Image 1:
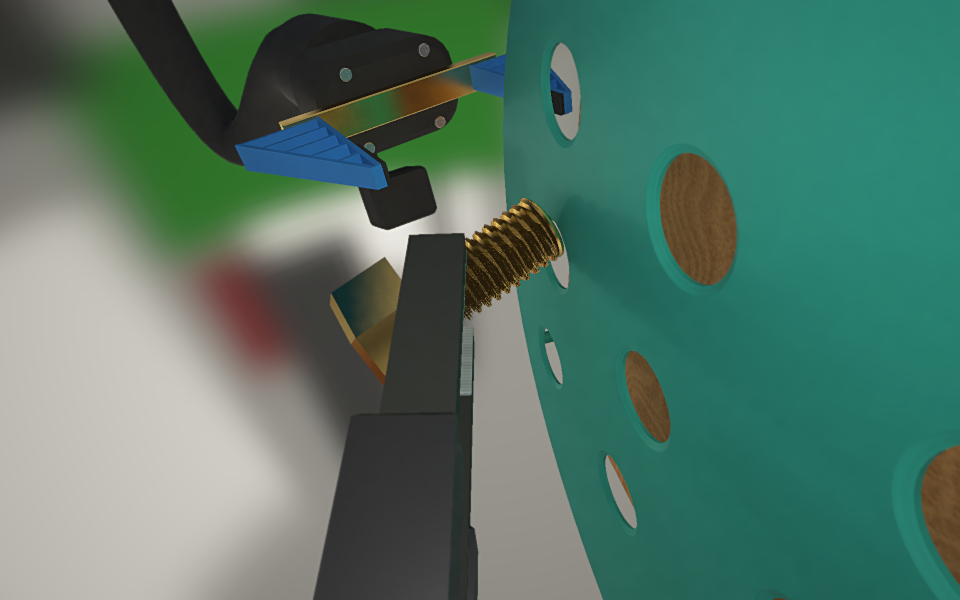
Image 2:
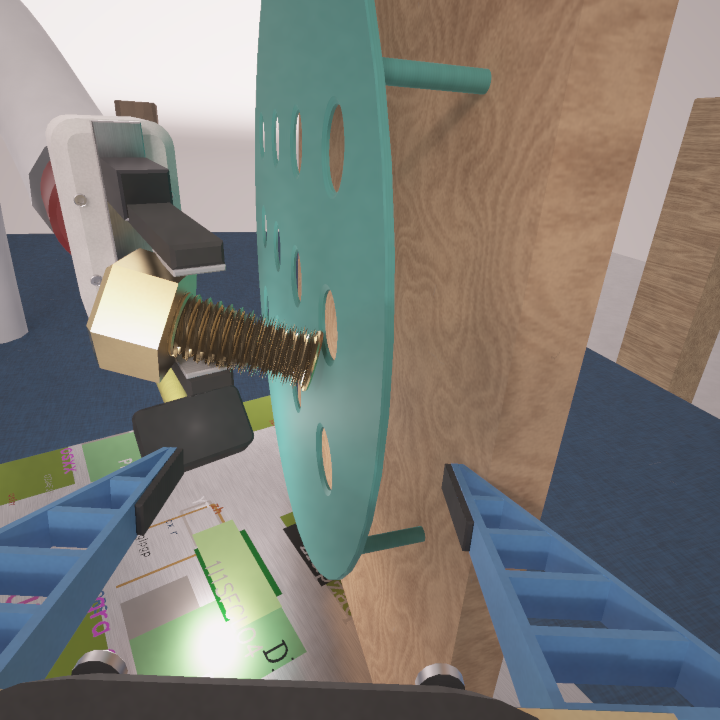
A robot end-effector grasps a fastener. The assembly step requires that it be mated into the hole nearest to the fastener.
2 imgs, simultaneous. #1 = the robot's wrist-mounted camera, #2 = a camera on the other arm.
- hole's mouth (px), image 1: (553, 255)
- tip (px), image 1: (543, 226)
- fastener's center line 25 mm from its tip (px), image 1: (471, 277)
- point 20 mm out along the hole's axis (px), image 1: (489, 270)
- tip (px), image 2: (314, 361)
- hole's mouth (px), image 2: (327, 325)
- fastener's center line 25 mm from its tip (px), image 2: (233, 338)
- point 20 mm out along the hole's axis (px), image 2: (258, 329)
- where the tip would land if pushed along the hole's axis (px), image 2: (325, 360)
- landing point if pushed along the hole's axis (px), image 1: (555, 223)
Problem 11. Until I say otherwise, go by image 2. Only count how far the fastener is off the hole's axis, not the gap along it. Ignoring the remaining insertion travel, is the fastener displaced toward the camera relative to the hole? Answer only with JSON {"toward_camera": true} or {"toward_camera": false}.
{"toward_camera": false}
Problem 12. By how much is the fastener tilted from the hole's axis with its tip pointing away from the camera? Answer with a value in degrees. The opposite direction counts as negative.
-6.9
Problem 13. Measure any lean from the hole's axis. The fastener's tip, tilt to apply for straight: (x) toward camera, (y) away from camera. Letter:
y
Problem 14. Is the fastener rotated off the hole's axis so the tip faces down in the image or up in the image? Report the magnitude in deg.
20.0° down
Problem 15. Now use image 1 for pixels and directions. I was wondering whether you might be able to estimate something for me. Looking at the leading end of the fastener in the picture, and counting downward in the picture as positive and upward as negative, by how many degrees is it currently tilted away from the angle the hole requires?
-21.1°
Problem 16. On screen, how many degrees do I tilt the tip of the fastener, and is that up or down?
21.1°, down
